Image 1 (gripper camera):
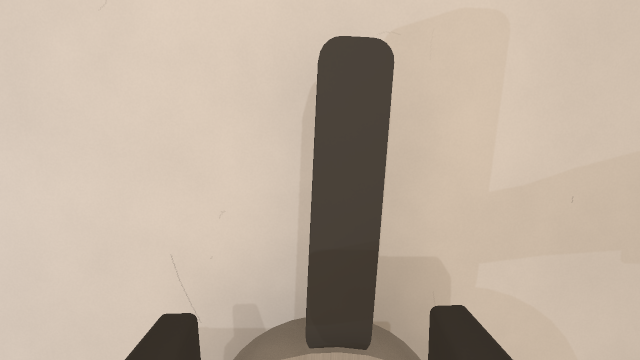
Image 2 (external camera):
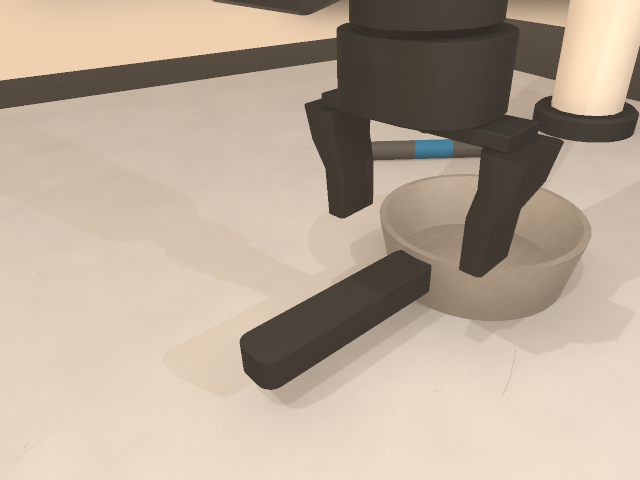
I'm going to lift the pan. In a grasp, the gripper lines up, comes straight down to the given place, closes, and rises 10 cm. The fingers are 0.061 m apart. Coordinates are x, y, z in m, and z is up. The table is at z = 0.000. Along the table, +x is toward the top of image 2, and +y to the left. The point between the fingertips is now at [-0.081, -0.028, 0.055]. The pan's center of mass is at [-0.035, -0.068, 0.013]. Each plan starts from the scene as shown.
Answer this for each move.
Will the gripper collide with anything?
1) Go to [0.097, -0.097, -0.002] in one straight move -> Yes
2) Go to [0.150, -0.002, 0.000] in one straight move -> Yes
